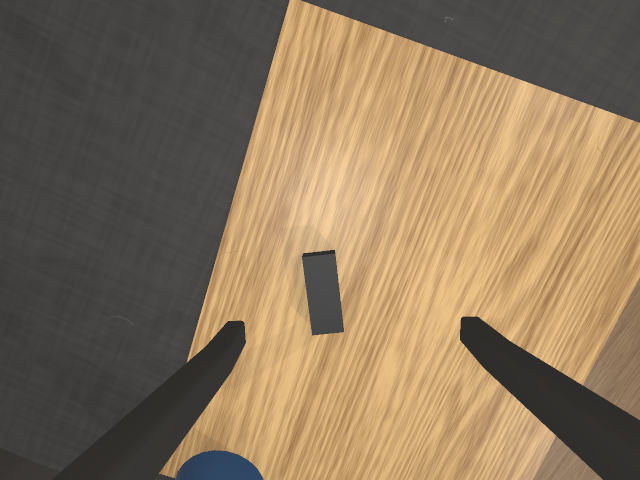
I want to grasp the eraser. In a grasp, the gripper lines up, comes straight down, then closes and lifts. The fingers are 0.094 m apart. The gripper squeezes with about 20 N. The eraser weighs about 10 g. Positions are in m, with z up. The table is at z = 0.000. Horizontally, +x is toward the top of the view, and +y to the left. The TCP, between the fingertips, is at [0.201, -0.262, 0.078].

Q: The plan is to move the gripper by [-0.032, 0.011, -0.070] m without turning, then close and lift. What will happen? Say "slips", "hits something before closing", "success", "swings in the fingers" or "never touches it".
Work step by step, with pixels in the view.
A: Open fingertips: [255, 331] and [398, 328]
Their height above the table: 0.007 m
Way in: clear.
The fingers overlap it by 0.004 m from their tips.
Width at the pads: 0.020 m
Once gripped, the pads press on it head-on.
Weight: about 10 g
Center of mass: [323, 292], 0.024 m horizontally from the middle of where it's gripped
The pads can hold that.
Answer: success
